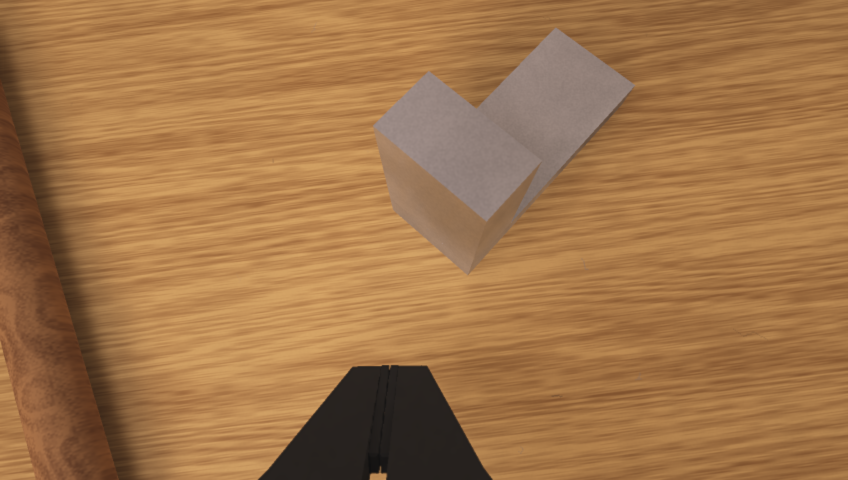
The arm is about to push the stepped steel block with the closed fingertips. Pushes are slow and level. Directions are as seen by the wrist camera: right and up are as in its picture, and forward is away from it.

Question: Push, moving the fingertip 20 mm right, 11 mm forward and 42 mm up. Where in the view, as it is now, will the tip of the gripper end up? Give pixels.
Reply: (470, 196)

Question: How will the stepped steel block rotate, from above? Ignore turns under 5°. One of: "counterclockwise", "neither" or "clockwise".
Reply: neither
